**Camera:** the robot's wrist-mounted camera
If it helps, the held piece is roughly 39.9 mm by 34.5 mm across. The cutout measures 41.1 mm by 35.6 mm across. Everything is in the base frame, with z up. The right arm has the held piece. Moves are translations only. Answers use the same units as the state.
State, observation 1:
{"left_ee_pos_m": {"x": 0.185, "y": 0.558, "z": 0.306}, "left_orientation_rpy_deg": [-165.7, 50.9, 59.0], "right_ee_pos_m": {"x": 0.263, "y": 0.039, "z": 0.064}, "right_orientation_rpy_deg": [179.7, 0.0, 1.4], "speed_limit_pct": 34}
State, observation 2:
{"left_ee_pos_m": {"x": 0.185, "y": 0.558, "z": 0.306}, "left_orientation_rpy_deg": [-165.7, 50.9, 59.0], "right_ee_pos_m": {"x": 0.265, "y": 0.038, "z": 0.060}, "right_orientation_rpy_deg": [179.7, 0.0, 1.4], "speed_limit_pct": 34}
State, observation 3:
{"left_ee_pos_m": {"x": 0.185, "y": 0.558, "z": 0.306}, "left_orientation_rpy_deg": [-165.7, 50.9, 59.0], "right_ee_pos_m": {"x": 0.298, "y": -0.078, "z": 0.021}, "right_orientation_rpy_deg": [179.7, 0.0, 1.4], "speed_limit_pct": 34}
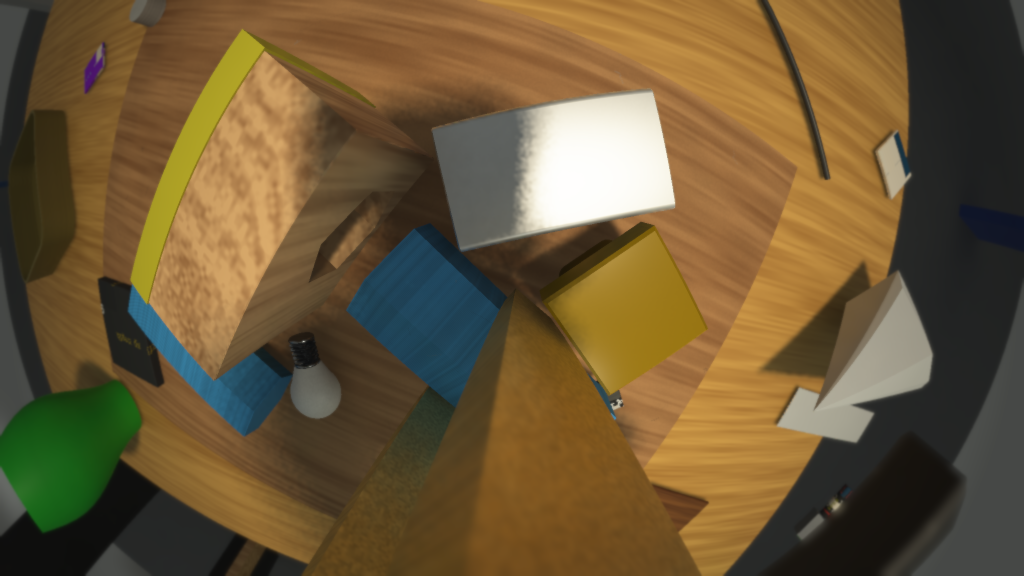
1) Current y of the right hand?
-0.078 m

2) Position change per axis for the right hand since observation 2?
{"x": 0.033, "y": -0.116, "z": -0.039}

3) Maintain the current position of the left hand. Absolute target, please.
{"x": 0.185, "y": 0.558, "z": 0.306}

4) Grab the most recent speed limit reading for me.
34%
